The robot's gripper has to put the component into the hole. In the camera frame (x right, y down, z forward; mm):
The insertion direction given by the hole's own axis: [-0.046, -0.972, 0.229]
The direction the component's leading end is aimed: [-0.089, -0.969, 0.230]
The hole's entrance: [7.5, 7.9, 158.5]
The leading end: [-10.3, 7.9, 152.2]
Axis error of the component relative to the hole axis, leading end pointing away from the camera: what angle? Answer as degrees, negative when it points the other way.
0.1

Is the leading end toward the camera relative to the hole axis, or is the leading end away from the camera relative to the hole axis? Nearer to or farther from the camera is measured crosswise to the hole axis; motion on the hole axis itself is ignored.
Toward

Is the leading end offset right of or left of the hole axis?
Left

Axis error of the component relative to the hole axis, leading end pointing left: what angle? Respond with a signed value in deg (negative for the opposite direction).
2.4
